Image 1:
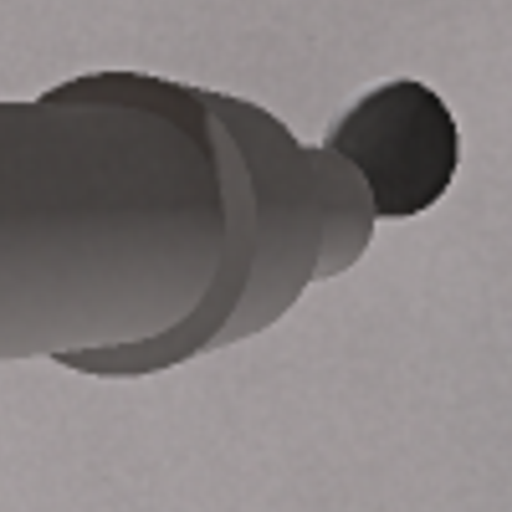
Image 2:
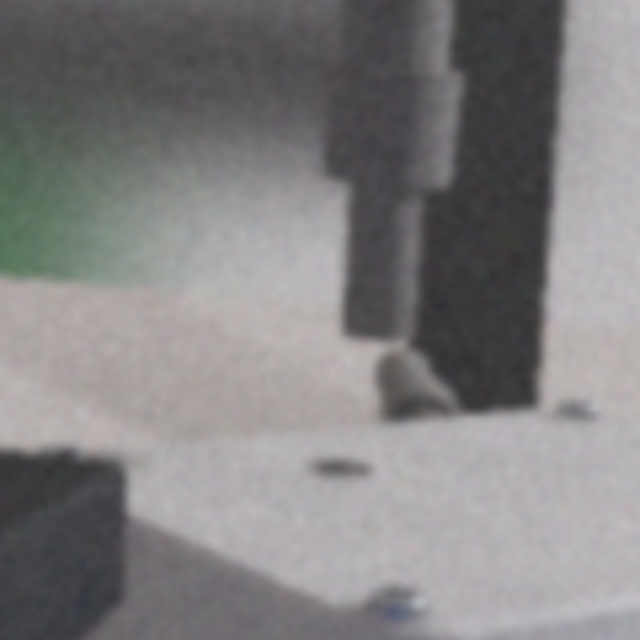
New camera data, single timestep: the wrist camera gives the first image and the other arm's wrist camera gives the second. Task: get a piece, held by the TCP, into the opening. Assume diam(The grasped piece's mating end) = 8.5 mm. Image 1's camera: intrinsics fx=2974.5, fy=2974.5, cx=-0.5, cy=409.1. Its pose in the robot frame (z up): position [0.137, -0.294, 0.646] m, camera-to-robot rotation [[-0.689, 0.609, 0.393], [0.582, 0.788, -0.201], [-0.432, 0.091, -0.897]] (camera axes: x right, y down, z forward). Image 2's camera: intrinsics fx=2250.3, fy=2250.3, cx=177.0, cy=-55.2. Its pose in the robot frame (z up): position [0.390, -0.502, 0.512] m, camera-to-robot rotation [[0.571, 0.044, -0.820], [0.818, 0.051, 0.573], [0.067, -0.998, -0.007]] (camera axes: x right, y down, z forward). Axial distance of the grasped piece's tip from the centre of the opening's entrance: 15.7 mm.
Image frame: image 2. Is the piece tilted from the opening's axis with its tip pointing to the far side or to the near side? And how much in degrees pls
1° to the far side

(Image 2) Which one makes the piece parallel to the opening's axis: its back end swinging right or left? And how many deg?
1° right
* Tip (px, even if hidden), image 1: (314, 213)
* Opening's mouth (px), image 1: (390, 148)
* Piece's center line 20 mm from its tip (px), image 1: (193, 220)
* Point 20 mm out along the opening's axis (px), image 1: (289, 151)
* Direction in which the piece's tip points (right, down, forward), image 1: [0.44, -0.08, 0.89]
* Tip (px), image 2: (376, 336)
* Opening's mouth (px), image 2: (333, 467)
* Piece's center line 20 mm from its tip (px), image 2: (386, 165)
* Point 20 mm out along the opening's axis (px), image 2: (344, 297)
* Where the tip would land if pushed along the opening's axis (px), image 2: (367, 470)
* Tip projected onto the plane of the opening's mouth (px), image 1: (391, 206)

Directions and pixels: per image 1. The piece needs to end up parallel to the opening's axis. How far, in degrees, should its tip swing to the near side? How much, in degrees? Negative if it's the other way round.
-1

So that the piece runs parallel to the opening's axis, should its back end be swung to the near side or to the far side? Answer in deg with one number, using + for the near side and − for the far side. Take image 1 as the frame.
1
